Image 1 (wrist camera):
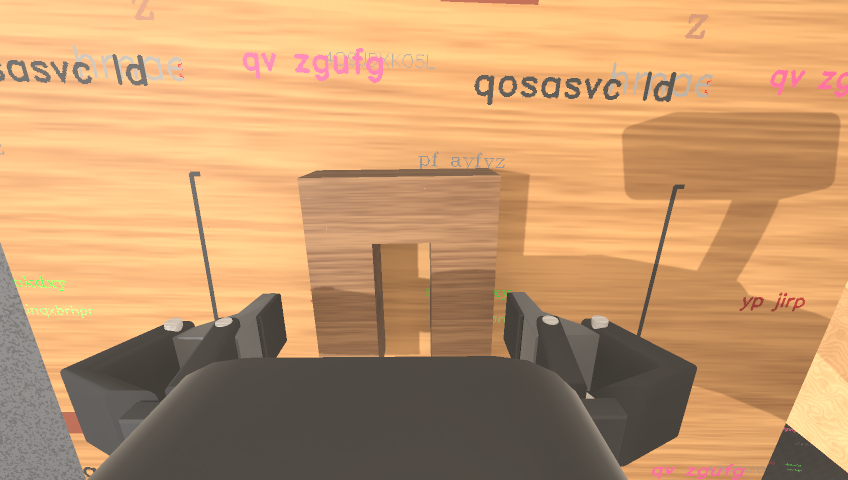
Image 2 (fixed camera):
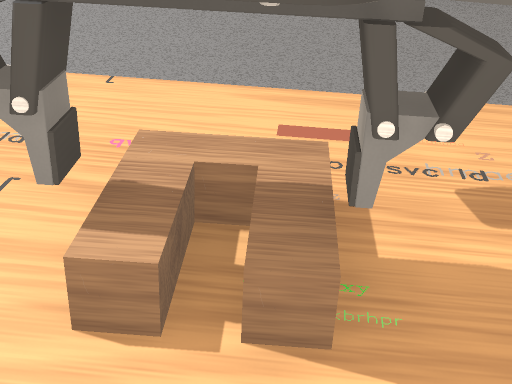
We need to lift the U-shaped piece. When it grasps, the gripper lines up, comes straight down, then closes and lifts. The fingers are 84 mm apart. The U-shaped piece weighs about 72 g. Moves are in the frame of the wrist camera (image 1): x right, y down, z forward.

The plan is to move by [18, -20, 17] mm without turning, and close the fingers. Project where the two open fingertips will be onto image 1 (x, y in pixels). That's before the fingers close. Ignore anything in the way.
[342, 262] and [537, 262]

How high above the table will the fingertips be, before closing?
9 mm

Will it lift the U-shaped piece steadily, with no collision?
No.
